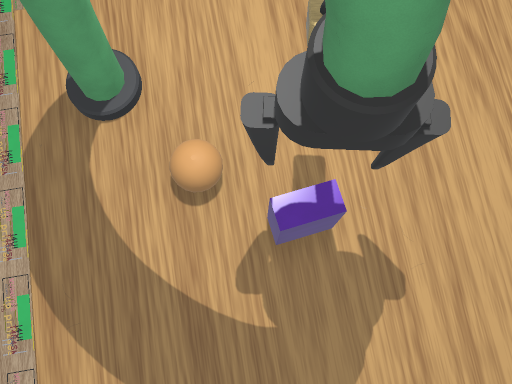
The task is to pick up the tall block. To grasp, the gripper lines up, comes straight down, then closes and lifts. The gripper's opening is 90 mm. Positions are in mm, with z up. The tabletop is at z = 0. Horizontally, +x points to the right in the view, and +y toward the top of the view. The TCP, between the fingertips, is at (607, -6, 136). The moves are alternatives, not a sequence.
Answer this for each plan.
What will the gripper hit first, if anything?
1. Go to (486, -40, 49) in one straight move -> The tall block
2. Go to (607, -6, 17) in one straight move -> Nothing
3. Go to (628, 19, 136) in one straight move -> Nothing
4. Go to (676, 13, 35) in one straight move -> Nothing
